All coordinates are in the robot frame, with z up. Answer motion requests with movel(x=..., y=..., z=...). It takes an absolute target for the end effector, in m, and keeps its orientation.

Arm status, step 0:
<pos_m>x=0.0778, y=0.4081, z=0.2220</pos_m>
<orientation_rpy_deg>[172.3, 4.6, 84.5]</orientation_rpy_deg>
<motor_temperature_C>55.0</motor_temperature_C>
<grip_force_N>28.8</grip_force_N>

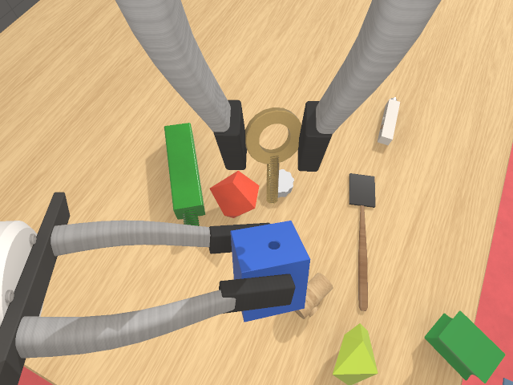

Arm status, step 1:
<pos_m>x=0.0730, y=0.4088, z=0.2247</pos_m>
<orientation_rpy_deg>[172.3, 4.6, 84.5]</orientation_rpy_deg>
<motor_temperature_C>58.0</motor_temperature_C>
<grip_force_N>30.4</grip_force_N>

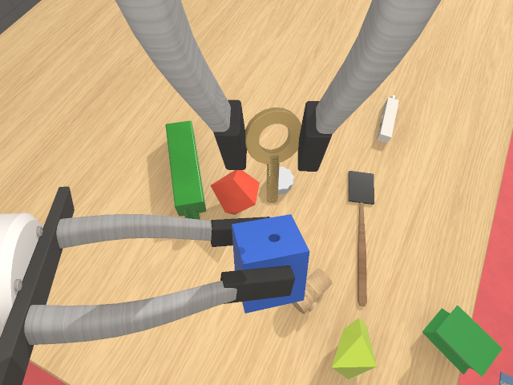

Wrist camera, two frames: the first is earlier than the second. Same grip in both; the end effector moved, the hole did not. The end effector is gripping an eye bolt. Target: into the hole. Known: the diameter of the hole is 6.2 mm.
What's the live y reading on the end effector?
0.4088
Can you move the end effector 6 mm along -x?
movel(x=0.0670, y=0.4088, z=0.2247)
